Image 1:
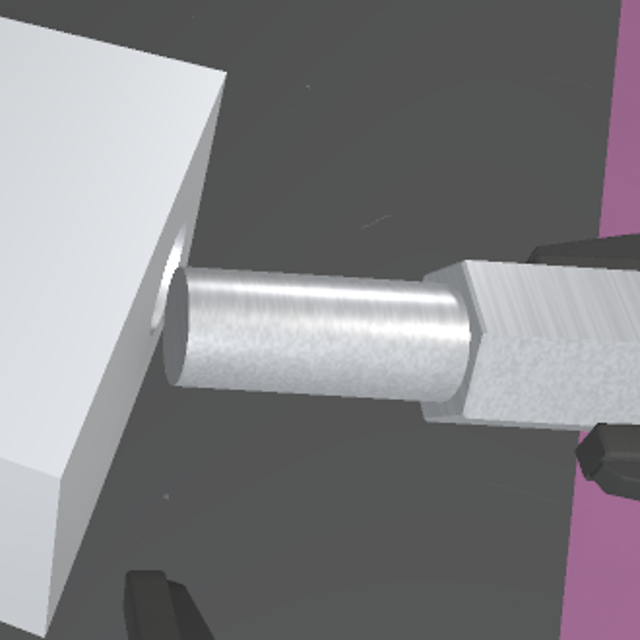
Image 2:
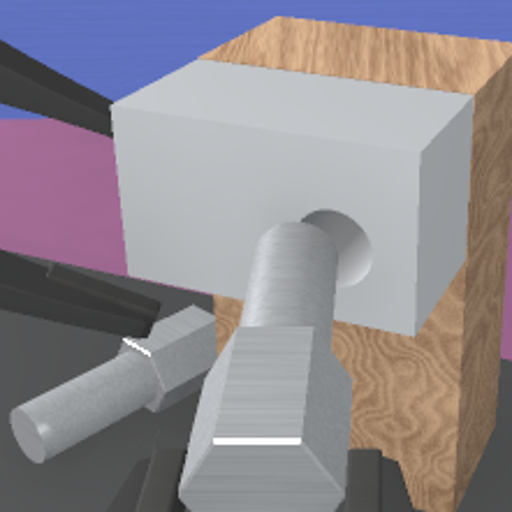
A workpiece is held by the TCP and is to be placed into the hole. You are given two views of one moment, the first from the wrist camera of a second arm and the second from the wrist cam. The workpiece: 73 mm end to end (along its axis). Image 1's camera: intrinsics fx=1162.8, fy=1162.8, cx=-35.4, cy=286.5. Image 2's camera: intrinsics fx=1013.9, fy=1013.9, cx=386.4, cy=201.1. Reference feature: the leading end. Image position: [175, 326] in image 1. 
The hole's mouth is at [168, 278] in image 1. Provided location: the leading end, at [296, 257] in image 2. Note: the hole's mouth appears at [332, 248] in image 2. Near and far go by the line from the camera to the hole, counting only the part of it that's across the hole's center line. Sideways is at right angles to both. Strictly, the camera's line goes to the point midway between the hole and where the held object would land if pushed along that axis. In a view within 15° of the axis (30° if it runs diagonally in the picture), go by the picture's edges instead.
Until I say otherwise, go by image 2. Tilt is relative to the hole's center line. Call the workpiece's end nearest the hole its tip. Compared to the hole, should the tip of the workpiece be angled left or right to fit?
Right.
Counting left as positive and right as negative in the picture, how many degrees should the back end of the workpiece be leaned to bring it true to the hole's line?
18.8°
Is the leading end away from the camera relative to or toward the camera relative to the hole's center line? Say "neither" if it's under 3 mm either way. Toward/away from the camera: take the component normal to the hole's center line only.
Away
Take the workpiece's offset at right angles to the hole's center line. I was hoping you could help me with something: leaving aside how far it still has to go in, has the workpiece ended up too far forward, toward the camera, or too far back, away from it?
back
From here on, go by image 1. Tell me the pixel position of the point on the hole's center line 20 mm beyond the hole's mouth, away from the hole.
[293, 314]
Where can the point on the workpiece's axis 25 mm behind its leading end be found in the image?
[333, 335]
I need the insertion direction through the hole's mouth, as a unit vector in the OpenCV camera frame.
[-0.92, -0.29, 0.25]
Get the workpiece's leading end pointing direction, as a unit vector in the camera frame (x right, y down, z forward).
[-1.00, -0.06, -0.03]
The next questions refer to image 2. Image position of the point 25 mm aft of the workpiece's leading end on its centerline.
[287, 323]
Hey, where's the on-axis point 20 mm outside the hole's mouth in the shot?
[294, 289]
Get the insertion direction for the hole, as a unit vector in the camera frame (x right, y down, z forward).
[0.35, -0.39, 0.85]
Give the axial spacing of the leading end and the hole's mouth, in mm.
3.5
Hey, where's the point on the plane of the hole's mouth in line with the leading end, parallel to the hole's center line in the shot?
[303, 250]
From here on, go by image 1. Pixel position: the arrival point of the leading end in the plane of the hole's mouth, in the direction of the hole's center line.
[154, 319]
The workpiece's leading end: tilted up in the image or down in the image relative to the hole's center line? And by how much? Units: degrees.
12.9° down
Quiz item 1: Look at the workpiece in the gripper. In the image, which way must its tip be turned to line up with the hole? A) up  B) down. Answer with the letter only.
A
